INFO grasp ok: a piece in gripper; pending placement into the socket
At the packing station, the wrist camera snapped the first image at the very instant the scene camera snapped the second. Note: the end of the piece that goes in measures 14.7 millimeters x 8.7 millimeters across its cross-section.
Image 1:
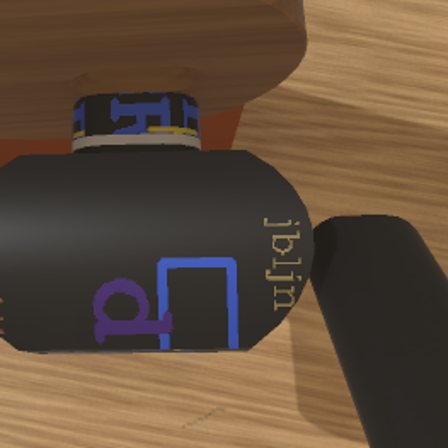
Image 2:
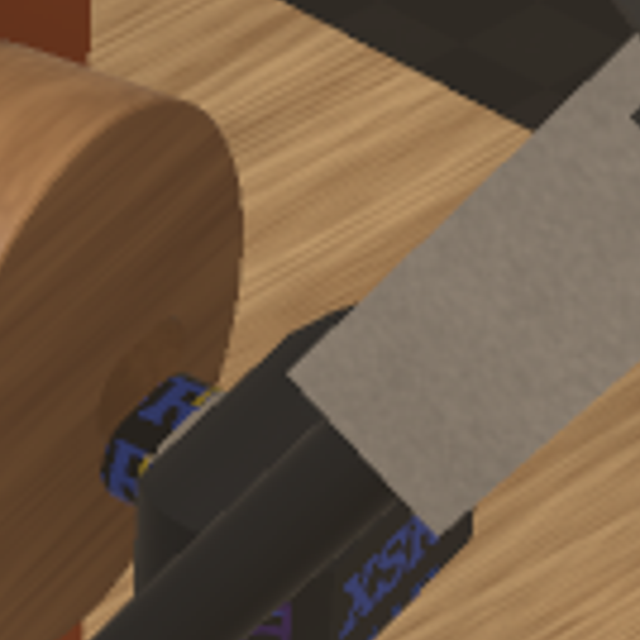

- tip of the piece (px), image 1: (135, 101)
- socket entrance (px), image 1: (137, 81)
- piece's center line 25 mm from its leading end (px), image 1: (138, 320)
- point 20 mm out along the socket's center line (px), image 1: (148, 259)
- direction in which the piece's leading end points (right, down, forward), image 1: [-0.01, -0.97, 0.25]
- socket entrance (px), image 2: (140, 379)
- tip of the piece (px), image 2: (144, 431)
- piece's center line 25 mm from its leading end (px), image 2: (373, 540)
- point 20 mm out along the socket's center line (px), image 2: (331, 449)
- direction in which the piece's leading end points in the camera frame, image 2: [-0.78, -0.42, 0.46]
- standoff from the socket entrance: 0.6 mm
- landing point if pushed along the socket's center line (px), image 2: (138, 429)
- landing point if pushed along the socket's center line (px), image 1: (135, 96)

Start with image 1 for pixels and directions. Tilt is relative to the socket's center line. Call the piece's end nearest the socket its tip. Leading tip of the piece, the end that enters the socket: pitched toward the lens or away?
Toward the lens

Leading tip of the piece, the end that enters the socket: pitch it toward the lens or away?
Away

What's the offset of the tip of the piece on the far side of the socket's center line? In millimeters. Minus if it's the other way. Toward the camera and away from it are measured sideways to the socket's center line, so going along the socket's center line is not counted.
+5.6

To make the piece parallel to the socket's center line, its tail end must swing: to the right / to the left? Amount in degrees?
right, 3°

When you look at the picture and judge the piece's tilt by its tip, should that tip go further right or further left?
The tip should go further left.

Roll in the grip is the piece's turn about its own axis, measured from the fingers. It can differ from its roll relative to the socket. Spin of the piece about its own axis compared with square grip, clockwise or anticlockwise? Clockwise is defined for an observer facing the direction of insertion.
anticlockwise

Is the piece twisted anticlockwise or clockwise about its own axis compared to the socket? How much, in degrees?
anticlockwise, 4°

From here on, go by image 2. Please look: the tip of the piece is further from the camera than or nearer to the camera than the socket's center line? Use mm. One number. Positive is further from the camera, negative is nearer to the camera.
+3.5

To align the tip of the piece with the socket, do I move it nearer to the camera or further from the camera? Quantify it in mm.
nearer, 3.5 mm
